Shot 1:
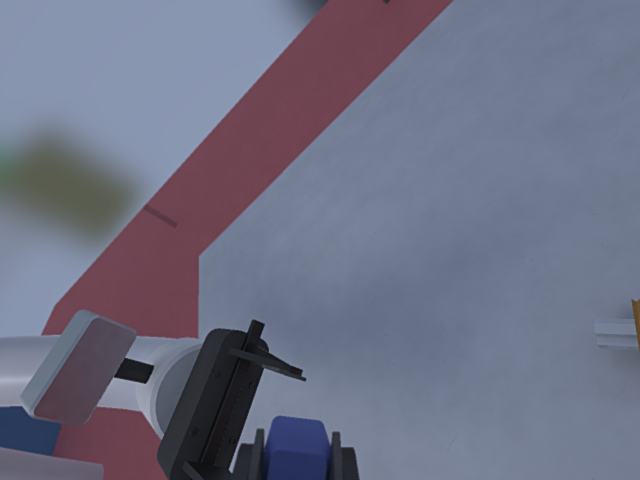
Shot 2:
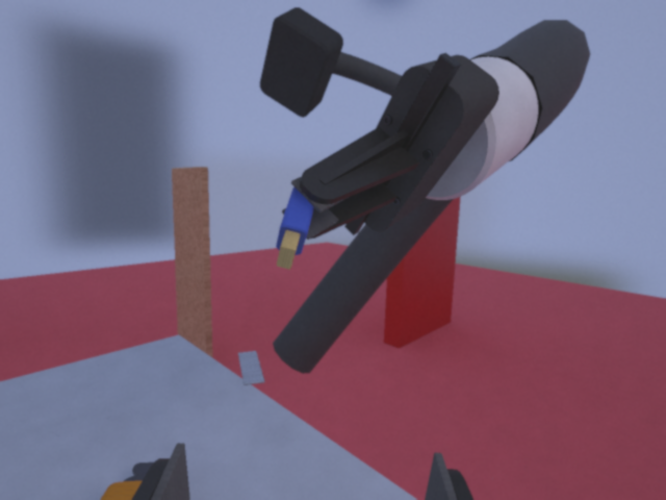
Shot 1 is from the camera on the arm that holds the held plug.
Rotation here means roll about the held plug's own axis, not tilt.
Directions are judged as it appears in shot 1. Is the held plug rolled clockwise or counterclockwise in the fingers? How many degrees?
Clockwise, 4 degrees
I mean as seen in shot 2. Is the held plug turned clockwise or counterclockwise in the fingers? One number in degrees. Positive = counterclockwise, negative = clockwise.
4
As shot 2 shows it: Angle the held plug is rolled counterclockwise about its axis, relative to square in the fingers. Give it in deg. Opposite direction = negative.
4
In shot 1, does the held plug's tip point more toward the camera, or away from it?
Away
